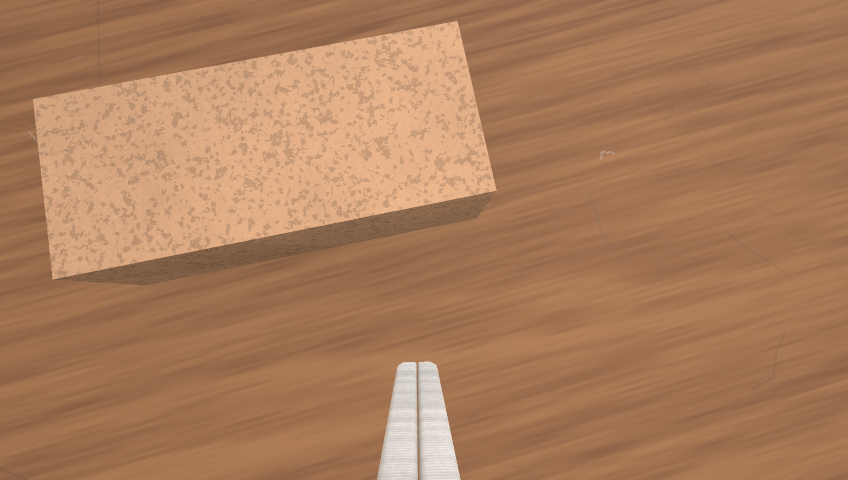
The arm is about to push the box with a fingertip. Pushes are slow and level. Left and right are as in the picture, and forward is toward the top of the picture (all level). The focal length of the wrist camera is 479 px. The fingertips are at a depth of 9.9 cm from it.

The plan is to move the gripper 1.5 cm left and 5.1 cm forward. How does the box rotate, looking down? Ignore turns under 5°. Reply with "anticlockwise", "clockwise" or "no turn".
anticlockwise

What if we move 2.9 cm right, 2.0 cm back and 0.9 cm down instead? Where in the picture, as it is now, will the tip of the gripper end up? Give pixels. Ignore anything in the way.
(546, 462)

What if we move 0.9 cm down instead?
(417, 368)
